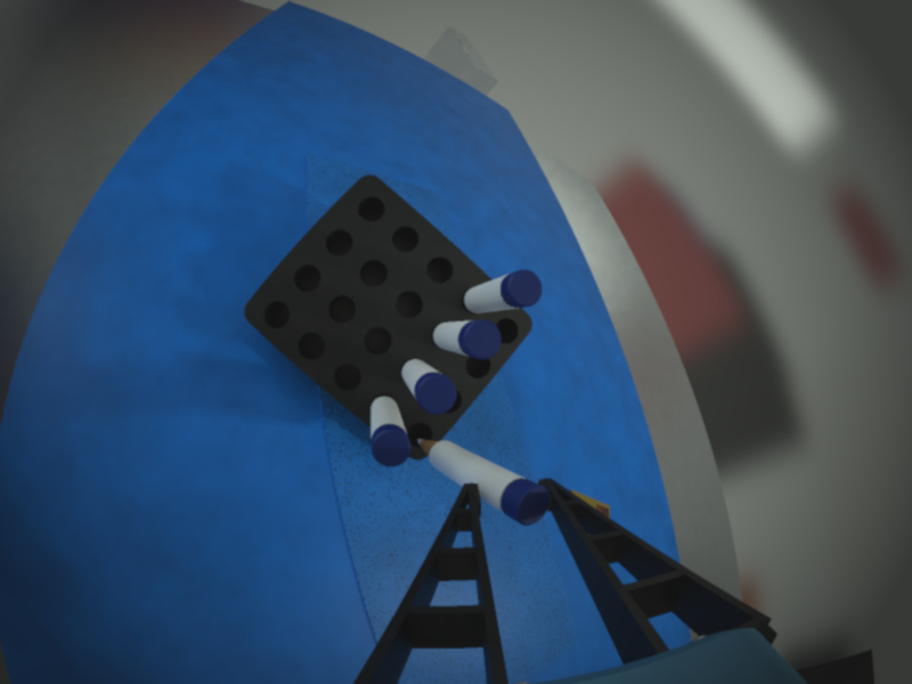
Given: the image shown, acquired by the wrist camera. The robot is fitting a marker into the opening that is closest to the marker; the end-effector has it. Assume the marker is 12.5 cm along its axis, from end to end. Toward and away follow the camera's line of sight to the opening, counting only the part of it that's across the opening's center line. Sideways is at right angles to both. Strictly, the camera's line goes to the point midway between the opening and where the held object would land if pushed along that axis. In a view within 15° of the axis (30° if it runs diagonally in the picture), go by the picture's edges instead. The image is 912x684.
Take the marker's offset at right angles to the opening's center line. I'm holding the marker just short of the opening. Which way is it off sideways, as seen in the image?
Left.
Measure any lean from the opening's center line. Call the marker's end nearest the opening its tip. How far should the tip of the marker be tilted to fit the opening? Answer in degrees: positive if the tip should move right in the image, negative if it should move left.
+15°
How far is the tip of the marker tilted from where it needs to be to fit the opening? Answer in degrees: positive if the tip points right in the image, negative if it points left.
-15°
